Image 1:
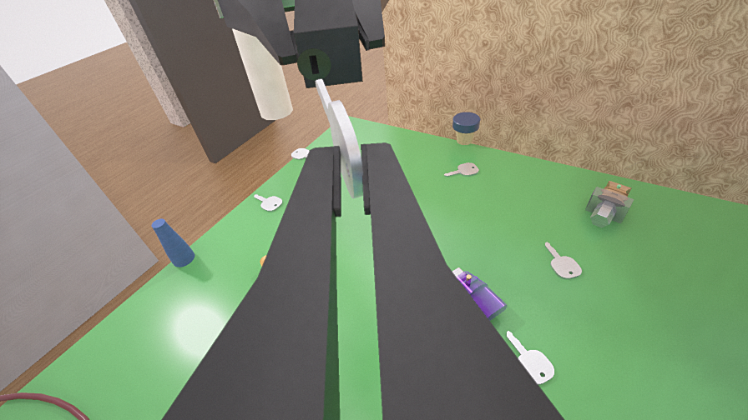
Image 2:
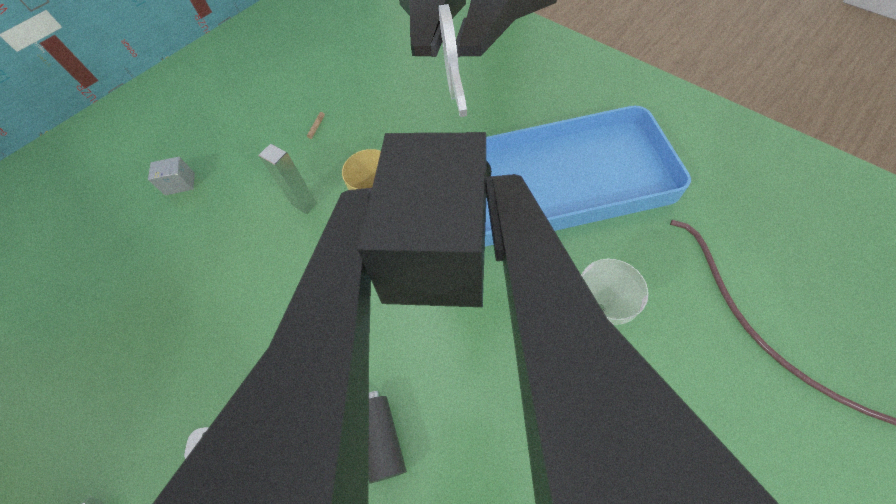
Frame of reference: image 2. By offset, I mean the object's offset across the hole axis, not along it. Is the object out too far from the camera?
No
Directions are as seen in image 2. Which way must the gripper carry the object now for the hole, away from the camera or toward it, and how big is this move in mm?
Away from the camera, 2.7 mm.
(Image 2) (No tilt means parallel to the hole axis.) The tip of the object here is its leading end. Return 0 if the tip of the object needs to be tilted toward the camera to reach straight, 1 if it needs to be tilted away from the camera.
1
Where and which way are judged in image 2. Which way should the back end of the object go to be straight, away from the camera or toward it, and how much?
Toward the camera, 6 degrees.
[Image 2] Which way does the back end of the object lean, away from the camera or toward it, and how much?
Away from the camera, 6 degrees.
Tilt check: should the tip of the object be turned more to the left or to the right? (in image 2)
left
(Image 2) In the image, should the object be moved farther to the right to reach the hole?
Yes
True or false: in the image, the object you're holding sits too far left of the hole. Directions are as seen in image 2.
True
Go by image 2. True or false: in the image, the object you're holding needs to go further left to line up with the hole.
False
